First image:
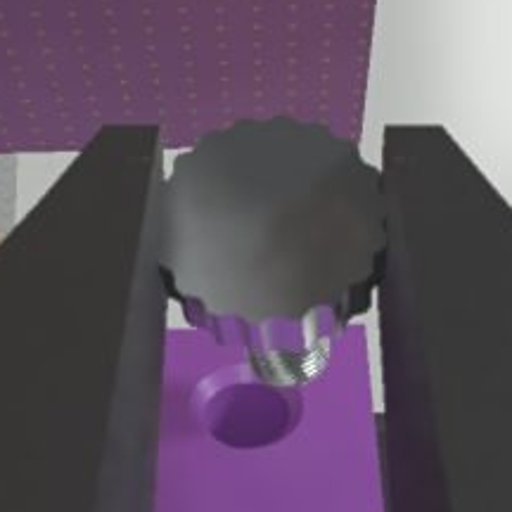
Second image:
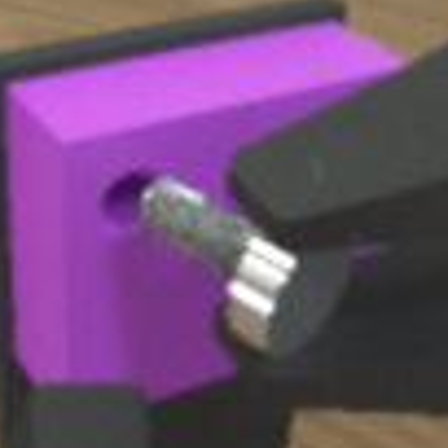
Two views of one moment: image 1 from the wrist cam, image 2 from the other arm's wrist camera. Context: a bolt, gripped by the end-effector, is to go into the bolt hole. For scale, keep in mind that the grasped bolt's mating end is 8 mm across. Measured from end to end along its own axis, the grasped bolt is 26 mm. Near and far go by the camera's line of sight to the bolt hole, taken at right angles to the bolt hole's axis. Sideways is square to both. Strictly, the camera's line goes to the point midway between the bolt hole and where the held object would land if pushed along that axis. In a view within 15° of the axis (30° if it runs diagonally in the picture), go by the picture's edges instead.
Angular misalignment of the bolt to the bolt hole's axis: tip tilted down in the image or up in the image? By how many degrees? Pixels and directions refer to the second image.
down, 12°
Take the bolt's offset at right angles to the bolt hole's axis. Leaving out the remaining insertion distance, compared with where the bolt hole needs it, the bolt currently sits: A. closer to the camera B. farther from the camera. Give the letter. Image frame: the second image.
A
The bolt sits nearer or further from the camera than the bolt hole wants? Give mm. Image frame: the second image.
Nearer, 3 mm.
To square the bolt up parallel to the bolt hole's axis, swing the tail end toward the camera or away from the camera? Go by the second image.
toward
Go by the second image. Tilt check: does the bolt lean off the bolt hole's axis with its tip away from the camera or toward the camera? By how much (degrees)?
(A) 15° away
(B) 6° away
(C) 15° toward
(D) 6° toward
C
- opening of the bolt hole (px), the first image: x=246, y=405
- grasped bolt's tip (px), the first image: x=288, y=351
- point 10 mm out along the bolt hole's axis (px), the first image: x=243, y=333
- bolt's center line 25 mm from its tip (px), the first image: x=270, y=221
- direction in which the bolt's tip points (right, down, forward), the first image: [0.07, 0.48, 0.88]
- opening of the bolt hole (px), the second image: x=132, y=204
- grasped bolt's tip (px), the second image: x=157, y=203
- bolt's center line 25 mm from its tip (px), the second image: x=306, y=287
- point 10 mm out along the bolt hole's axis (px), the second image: x=167, y=238
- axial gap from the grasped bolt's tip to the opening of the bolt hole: 7 mm
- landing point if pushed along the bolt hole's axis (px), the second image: x=132, y=179
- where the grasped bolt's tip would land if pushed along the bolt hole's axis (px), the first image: x=289, y=403
